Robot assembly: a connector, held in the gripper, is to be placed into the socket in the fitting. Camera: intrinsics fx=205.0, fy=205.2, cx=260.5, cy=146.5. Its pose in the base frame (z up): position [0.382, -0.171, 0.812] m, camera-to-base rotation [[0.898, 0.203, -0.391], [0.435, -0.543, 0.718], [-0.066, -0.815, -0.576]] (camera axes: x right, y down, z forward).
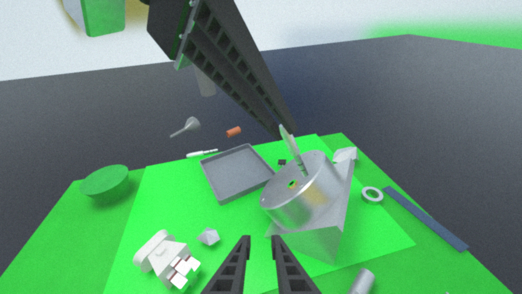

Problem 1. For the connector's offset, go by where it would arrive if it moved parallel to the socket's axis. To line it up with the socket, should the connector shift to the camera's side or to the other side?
the other side
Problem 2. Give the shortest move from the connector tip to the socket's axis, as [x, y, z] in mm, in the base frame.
[-20.0, 4.1, -18.2]
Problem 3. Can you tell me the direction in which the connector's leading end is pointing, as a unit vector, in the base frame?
[0.38, 0.08, -0.92]
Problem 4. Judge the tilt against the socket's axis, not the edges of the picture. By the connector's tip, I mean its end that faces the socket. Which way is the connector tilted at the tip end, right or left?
Left
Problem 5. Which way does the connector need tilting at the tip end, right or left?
Right
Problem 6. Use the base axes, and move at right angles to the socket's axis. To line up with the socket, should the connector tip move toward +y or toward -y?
+y
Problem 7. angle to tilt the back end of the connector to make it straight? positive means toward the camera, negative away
-16.8°
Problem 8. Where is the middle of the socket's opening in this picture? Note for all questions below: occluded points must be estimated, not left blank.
(291, 183)
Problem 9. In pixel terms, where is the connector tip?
(305, 175)
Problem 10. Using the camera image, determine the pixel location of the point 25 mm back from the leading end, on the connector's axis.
(297, 157)
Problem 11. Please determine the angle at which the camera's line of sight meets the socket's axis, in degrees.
67.6
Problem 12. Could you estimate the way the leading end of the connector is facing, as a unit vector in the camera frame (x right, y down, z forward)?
[0.44, 0.78, 0.44]
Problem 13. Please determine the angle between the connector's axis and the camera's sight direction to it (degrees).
51.4
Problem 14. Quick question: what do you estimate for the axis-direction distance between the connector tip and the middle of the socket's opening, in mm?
4.9
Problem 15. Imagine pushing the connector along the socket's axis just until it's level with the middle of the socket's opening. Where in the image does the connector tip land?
(308, 178)
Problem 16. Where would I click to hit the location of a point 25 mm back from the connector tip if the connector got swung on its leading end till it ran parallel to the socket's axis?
(290, 157)
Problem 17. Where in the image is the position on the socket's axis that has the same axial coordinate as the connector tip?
(288, 180)
